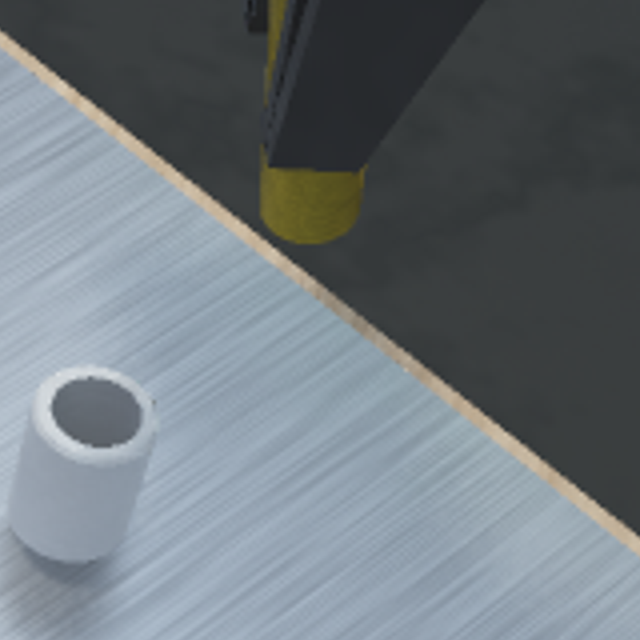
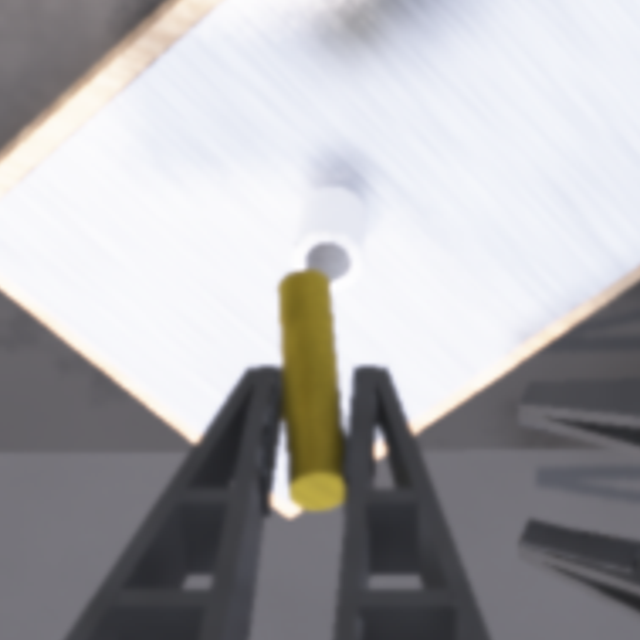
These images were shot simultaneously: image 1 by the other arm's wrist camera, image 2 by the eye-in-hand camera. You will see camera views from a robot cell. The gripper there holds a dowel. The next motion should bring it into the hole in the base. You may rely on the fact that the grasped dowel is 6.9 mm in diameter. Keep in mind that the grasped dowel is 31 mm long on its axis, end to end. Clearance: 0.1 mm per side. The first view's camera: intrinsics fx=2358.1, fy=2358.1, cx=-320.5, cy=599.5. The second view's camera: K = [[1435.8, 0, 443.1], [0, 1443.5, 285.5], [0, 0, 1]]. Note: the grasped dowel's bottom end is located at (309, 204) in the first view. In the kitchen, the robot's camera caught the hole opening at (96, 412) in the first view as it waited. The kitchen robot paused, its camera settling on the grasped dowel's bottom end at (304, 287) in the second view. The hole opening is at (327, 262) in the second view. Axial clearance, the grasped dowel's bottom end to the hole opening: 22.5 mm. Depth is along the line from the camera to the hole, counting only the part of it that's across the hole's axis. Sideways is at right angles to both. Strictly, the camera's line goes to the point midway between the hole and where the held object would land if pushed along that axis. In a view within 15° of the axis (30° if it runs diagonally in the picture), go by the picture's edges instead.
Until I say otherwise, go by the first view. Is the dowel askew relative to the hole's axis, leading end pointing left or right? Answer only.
right
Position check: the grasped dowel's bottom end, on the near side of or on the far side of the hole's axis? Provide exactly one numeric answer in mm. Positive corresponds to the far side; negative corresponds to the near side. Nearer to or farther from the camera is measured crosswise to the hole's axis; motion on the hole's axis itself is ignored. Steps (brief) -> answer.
The first view: leading end at (309, 204), hole at (96, 412)
The second view: leading end at (304, 287), hole at (327, 262)
Let g be the gap along the axis, d the offset away from the first view's camera, and s the offset to the right in the first view
s ≈ 10.1 mm
In the first view it looks 17.8 mm out along the axis: 0.66 g + 0.75 d - 0.03 s = 17.8
In the second view it looks -2.5 mm across the axis (right is positive): -0.98 d + 0.17 s = -2.5
Solving: g = 22.5 mm, d = 4.3 mm
=> 4.3
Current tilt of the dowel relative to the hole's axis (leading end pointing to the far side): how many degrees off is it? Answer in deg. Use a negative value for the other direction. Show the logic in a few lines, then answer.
Leading end at (309, 204)
10 mm back along its center line: (317, 111)
If it were straight, that would be at (348, 97)
The difference has a component of 18.0 px to the near side
At about 10.06 px/mm, that's 18.0 / 10.06 = 1.8 mm
Its back end leans asin(1.8 / 10) = 10° that way, so its leading end points to the far side
=> 10
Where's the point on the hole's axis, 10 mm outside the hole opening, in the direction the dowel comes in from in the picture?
(121, 325)
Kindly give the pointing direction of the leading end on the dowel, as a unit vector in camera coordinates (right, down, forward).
[0.18, 0.47, 0.86]
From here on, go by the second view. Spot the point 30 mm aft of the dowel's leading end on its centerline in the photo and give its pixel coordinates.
(318, 482)
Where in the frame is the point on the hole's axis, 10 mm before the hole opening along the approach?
(322, 302)
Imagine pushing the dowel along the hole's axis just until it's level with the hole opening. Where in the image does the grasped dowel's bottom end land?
(317, 196)
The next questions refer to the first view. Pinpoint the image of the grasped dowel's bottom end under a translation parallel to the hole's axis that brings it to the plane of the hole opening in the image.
(235, 409)
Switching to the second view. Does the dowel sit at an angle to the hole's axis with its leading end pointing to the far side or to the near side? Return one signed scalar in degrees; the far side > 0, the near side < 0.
-11
